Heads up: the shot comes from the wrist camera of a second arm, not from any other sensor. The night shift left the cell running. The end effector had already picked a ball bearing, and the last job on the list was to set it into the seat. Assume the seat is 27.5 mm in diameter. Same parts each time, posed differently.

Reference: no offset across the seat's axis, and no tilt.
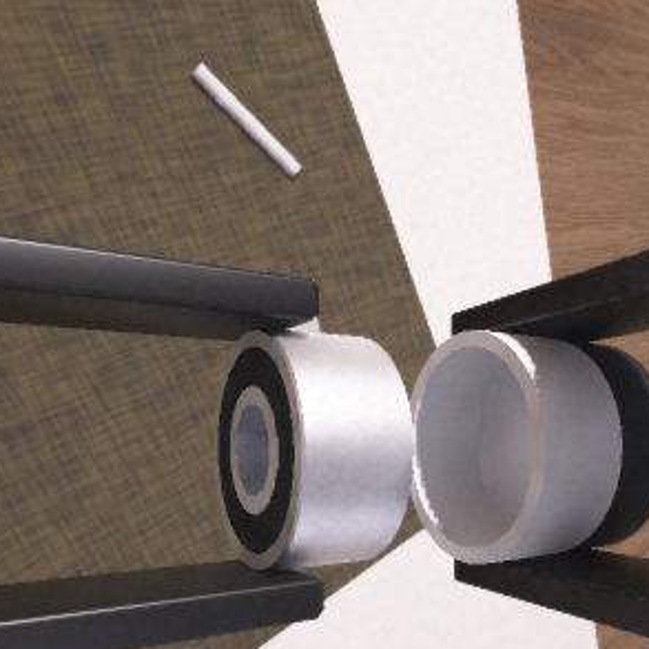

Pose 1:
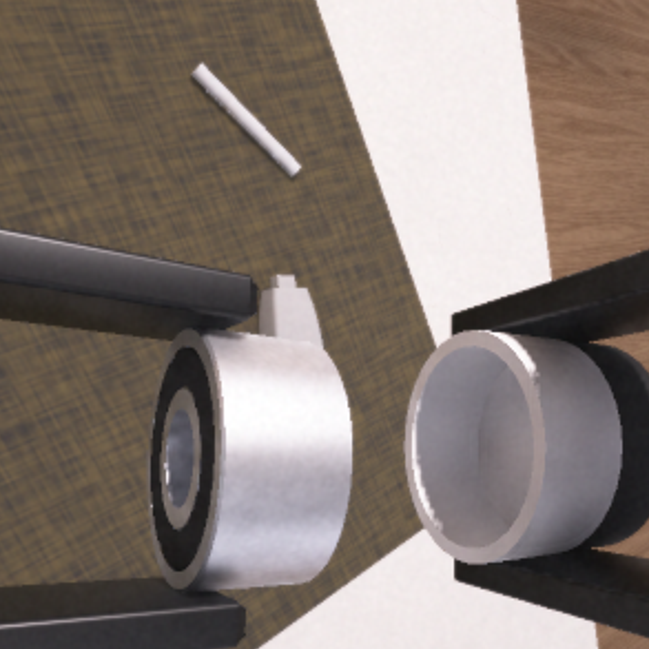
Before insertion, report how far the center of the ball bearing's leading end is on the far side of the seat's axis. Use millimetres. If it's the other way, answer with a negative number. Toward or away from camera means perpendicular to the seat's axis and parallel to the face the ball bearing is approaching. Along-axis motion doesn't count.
-1.9
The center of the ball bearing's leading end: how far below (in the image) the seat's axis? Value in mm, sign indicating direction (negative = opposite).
1.4
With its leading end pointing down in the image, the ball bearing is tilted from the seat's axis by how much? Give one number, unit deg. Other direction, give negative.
3

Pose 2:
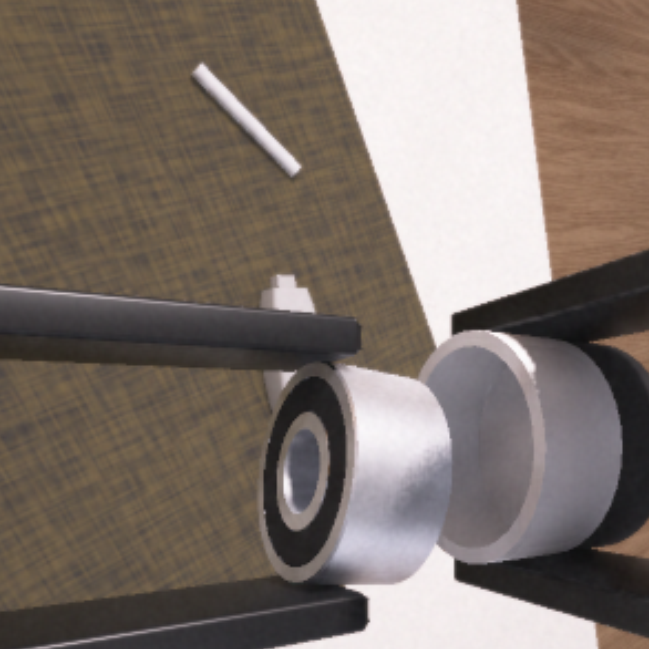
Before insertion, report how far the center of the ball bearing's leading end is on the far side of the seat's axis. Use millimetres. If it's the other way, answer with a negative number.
2.8
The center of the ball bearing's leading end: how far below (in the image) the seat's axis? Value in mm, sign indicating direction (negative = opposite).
4.1
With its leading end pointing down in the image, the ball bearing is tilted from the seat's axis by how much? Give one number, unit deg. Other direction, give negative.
7

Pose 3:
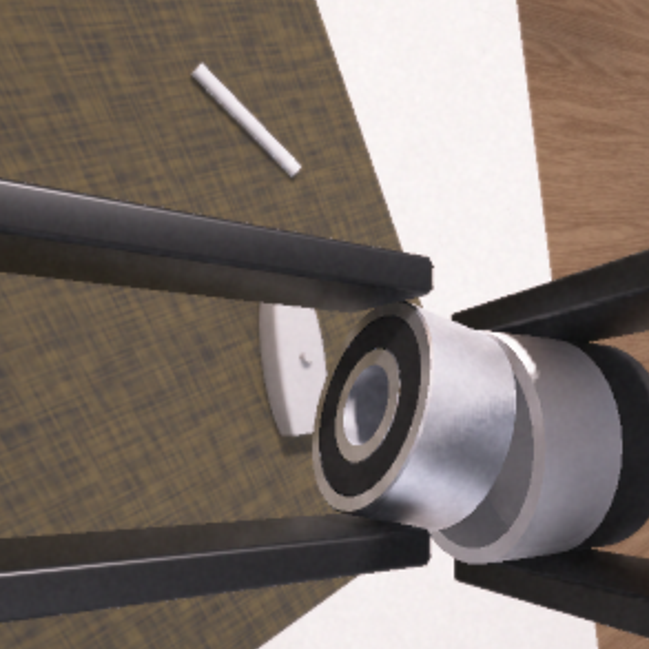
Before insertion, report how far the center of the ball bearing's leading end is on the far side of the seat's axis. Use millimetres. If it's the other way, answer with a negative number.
-0.1
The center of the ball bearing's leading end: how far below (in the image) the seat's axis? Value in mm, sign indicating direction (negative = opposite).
-2.4
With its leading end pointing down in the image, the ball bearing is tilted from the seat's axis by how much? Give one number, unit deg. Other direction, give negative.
14

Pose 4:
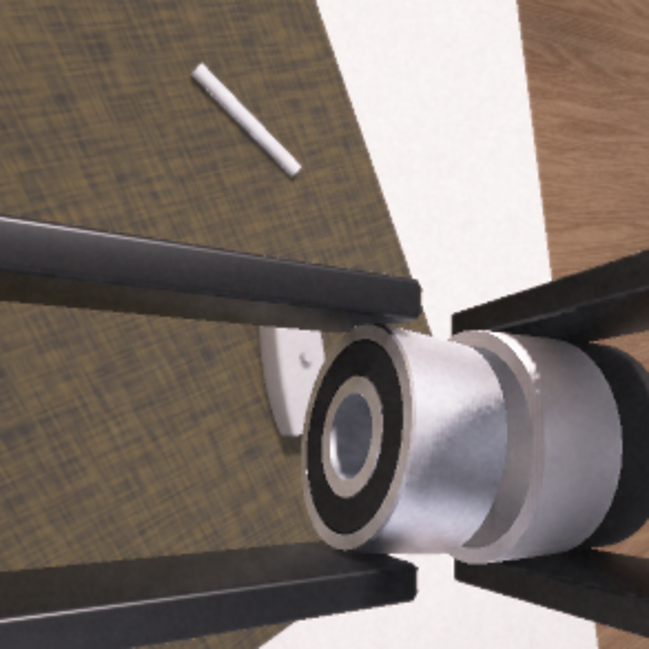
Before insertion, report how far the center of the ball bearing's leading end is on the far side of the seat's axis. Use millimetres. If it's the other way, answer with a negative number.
-2.8
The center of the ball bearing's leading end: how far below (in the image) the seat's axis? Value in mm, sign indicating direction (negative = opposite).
0.1
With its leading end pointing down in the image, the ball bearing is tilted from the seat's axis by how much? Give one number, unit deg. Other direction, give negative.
7

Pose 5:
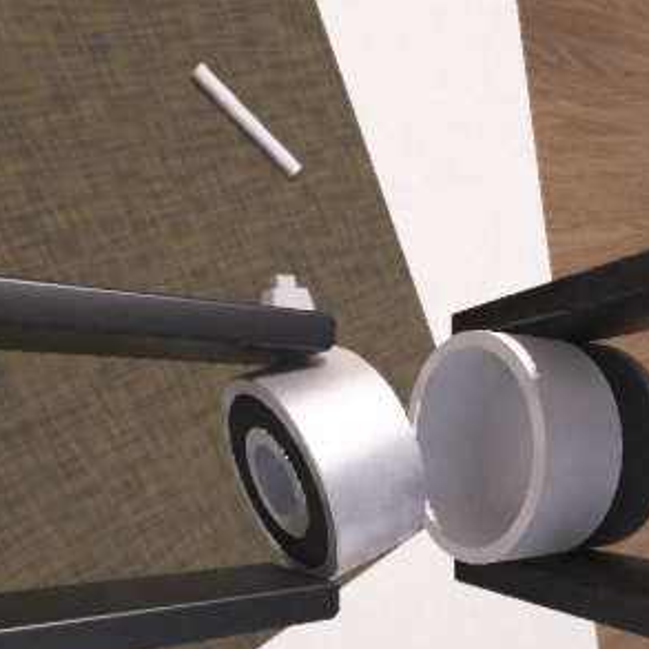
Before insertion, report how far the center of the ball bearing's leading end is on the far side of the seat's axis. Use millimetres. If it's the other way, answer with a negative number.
5.5
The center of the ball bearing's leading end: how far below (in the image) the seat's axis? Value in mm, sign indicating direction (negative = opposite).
-0.3
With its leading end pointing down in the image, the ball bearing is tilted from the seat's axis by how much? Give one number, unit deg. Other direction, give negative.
-20

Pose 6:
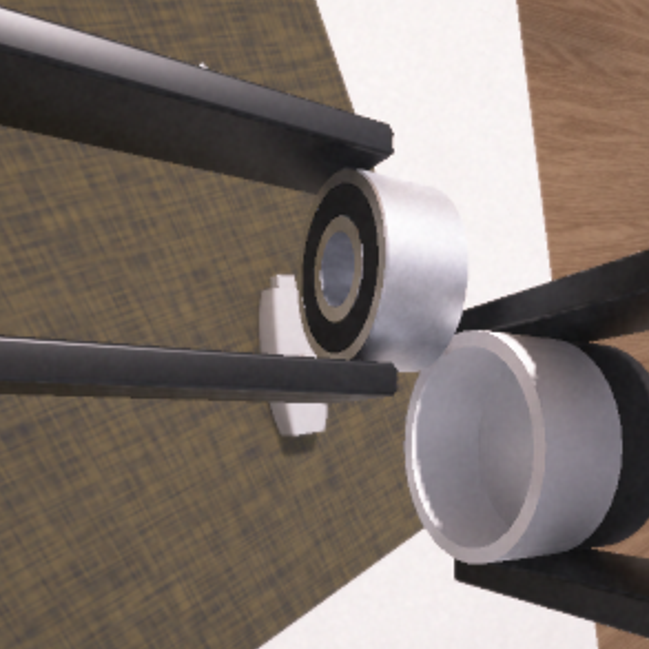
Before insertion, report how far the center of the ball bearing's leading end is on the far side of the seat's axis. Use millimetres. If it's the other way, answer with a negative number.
15.6
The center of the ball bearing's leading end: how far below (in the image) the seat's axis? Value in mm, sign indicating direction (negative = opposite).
-22.8
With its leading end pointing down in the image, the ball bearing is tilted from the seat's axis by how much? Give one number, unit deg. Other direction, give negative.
0

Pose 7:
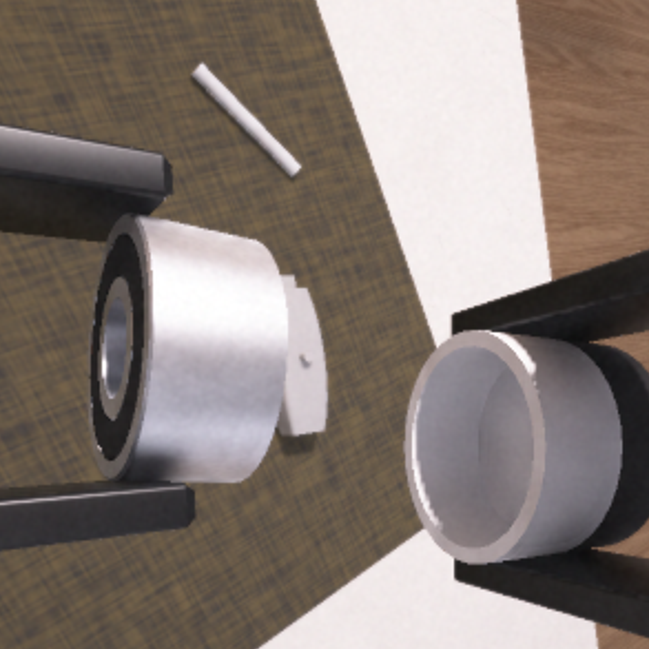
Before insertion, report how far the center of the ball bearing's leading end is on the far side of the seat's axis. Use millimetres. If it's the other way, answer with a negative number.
2.6
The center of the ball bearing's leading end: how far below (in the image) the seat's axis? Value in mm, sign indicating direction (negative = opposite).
-9.8
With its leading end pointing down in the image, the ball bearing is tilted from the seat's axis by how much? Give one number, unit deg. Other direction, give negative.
3
